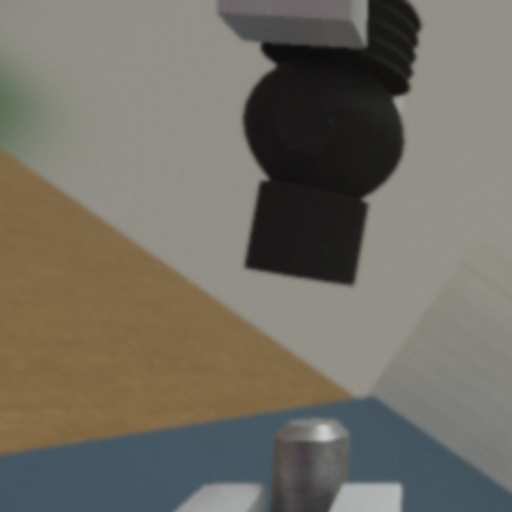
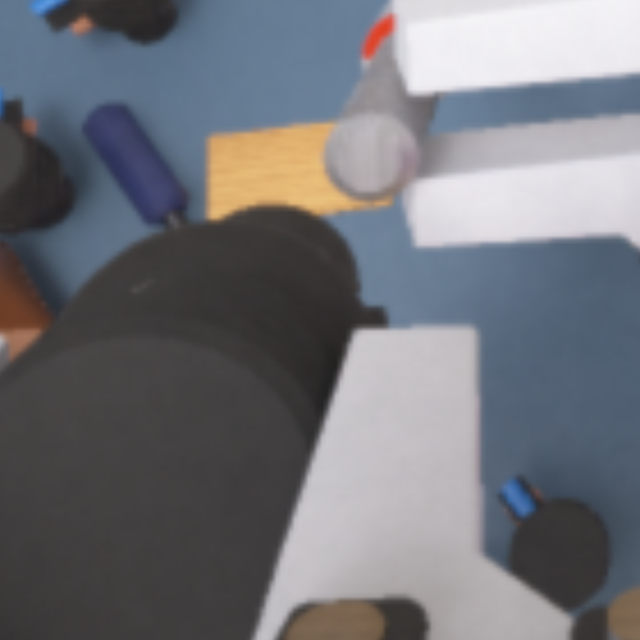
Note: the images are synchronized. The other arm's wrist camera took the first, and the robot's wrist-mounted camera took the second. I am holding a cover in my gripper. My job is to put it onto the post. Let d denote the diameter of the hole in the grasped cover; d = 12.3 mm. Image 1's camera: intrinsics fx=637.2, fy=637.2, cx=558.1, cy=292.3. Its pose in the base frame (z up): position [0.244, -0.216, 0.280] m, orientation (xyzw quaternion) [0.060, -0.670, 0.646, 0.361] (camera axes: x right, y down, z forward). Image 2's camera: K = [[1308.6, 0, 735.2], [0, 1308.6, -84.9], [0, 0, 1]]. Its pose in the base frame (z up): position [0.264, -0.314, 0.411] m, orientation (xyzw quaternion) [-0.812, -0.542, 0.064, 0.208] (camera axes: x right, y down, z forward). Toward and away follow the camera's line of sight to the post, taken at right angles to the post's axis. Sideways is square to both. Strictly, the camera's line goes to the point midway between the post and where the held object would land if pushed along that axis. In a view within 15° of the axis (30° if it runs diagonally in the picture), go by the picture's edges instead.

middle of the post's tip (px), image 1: (313, 422)
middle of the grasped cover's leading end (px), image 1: (300, 277)
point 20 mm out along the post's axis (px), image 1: (318, 298)
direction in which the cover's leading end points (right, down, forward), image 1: [-0.17, 0.99, -0.03]
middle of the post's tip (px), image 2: (368, 163)
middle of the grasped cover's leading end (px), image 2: (269, 290)
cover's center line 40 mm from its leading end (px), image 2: (169, 453)
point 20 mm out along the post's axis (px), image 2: (341, 227)
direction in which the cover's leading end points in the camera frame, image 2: [-0.17, -0.01, 0.99]
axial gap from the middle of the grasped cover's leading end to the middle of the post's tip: 23.8 mm
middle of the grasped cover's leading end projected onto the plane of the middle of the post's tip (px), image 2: (312, 204)
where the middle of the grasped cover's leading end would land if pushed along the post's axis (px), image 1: (294, 416)
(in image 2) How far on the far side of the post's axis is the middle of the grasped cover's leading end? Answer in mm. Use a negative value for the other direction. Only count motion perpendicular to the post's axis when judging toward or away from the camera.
7.3
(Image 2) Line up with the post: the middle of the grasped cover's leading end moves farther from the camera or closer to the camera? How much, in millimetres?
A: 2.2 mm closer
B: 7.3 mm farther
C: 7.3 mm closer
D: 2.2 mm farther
C
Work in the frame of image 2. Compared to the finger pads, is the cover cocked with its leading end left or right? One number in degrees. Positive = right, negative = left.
-2
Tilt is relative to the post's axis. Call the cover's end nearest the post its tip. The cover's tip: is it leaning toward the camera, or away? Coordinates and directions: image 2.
away
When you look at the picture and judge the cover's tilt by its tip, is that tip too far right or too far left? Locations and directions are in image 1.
The tip is too far left.
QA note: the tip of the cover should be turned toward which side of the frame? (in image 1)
Right
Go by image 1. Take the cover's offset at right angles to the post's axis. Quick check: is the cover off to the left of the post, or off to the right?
It's off to the left.
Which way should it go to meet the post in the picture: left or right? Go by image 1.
Right
